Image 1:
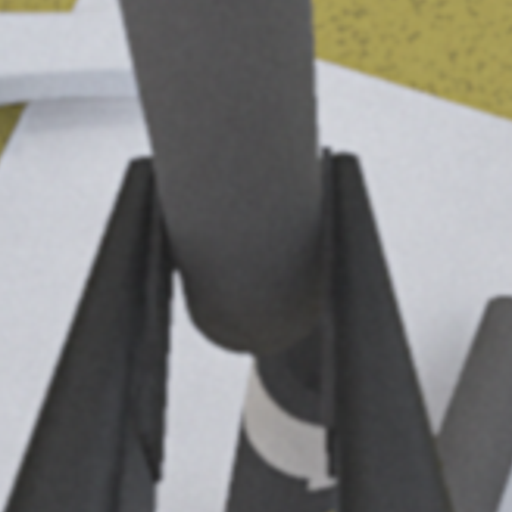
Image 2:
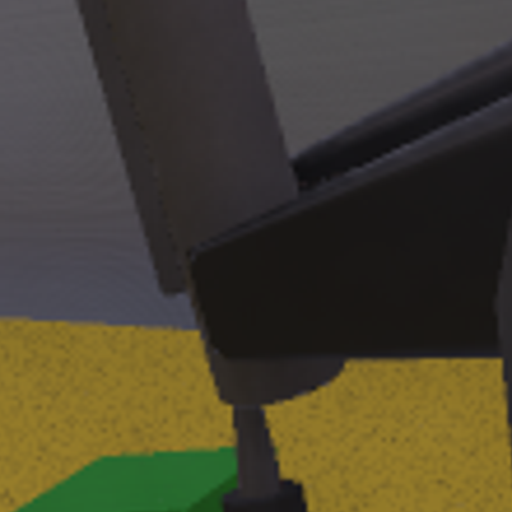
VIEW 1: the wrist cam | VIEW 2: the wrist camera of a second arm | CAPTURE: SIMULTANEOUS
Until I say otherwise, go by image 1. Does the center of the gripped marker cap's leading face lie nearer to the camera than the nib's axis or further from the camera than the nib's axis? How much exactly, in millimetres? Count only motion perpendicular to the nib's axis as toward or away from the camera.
Nearer, 7 mm

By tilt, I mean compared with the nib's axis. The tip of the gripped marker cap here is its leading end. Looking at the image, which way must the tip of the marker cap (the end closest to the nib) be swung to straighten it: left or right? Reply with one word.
left

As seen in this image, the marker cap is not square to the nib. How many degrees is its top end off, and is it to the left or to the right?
8 degrees, to the left

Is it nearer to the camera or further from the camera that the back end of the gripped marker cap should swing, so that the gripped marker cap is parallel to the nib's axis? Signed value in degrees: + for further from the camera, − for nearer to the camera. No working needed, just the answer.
-4
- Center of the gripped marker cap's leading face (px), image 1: (255, 291)
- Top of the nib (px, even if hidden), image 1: (358, 259)
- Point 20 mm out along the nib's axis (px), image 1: (388, 165)
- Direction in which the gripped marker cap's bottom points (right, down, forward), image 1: [0.00, 0.59, 0.81]
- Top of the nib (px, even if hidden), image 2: (245, 393)
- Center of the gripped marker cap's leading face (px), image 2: (282, 381)
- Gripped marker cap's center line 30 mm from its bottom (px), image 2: (200, 89)
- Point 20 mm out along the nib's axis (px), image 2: (212, 201)
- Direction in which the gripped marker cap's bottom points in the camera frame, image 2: [0.26, 0.95, 0.18]
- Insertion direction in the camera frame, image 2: [0.17, 0.98, 0.06]
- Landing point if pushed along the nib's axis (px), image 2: (286, 407)
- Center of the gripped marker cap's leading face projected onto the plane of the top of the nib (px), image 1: (253, 302)

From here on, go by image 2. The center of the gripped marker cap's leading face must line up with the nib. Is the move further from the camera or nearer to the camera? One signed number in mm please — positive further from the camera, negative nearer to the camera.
+10

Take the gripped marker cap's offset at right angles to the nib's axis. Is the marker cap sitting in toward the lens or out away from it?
in

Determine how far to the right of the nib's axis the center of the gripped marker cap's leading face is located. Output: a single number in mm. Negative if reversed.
+4

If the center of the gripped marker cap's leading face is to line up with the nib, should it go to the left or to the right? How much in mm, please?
Left, 4 mm
